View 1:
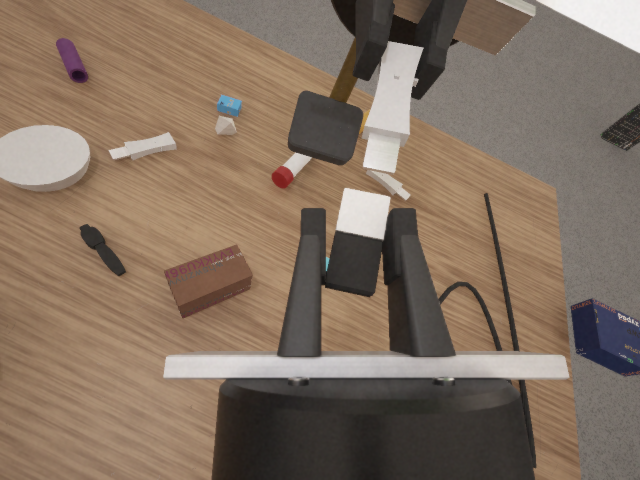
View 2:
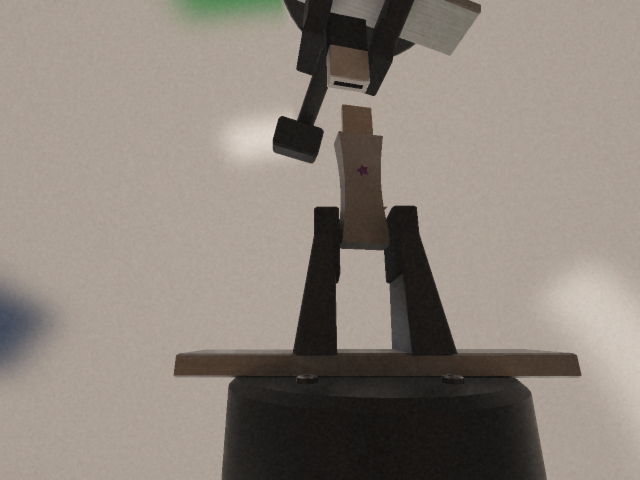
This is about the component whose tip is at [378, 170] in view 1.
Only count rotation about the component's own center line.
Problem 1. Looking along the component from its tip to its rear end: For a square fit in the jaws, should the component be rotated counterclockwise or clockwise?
Clockwise

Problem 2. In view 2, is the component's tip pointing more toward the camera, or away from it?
Away

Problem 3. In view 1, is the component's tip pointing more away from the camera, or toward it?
Toward
